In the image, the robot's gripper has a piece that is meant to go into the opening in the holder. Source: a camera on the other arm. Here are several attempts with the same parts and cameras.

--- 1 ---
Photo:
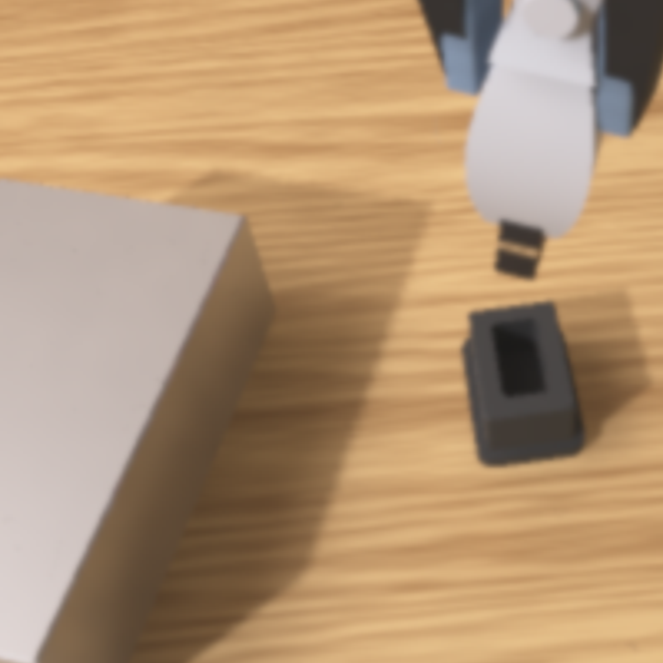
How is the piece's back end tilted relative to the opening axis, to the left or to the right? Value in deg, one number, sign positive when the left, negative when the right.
-6.7

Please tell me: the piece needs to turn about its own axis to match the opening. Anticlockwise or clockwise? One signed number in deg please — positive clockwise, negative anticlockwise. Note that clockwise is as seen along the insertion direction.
-22.2

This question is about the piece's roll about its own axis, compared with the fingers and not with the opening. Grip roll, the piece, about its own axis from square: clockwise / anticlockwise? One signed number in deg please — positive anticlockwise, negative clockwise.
9.8
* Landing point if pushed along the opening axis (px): (526, 337)
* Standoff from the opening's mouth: 28 mm

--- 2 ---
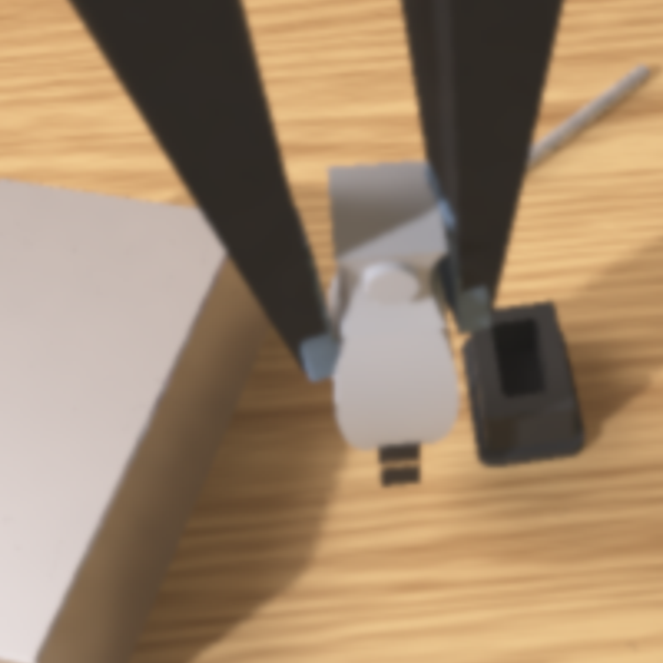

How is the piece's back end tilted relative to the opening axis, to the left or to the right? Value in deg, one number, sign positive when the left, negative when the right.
-4.7

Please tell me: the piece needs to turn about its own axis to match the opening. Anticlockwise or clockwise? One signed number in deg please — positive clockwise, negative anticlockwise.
0.1

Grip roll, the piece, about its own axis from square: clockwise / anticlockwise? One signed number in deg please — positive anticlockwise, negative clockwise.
-11.5
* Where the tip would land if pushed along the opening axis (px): (397, 452)
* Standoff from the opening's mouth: 1 mm

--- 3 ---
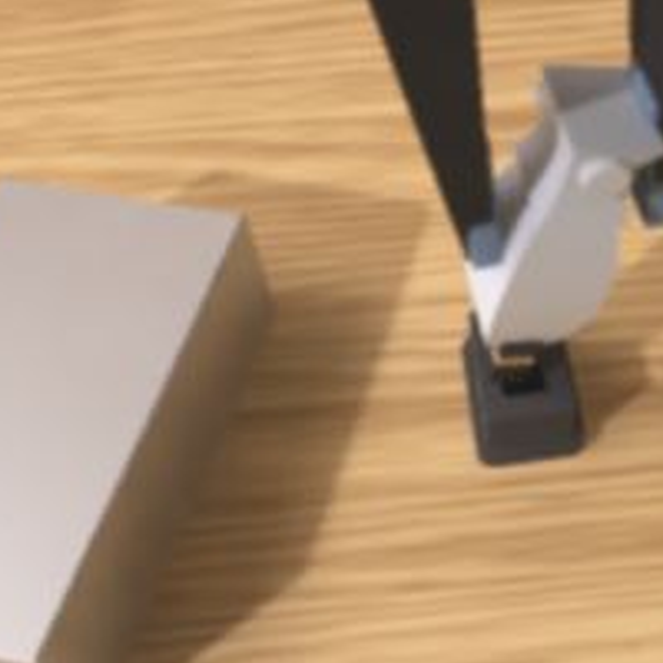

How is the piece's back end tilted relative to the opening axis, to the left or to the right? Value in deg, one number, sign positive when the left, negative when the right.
-16.8

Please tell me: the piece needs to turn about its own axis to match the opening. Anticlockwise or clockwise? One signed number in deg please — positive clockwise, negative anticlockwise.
5.9

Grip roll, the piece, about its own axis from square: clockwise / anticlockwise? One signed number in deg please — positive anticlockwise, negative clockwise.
-0.5
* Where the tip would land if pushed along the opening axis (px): (496, 360)
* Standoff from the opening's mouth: 3 mm

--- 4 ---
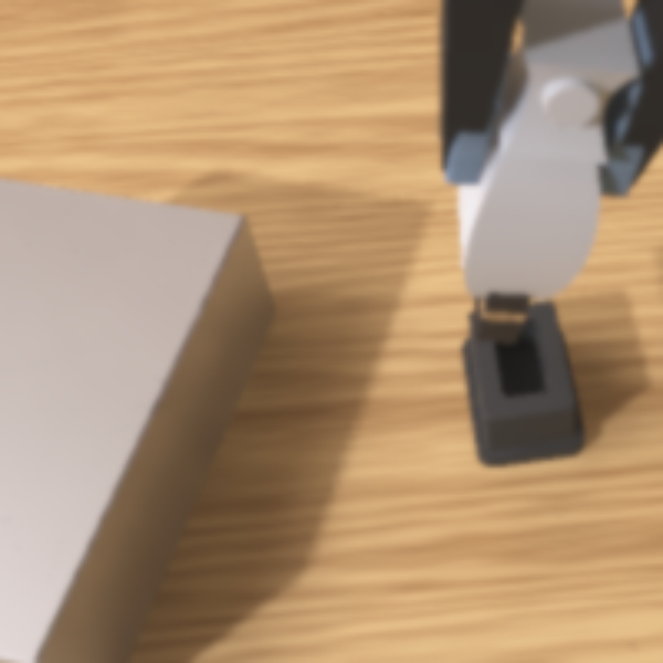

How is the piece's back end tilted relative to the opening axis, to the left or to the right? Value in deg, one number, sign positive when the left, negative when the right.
-12.4

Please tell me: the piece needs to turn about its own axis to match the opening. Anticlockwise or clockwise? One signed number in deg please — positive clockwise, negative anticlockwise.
-4.2

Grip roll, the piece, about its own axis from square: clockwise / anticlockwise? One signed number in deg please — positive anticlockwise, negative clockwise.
0.0
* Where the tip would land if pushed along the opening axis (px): (497, 369)
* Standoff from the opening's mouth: 19 mm

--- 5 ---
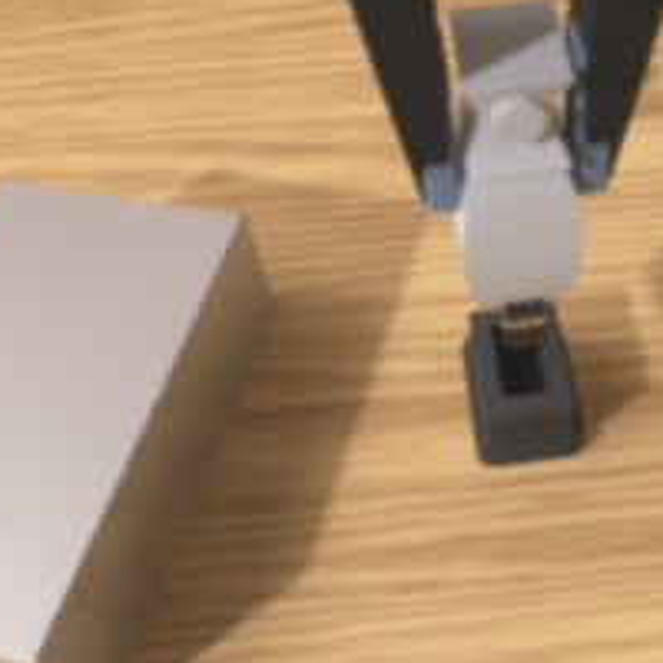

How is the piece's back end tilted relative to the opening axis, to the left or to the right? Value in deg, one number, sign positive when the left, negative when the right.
0.0

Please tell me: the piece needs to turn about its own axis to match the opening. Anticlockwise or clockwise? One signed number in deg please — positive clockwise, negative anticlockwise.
0.0

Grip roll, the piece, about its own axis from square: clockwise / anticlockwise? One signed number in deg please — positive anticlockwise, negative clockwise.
0.0
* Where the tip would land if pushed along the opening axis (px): (520, 356)
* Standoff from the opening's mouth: 14 mm
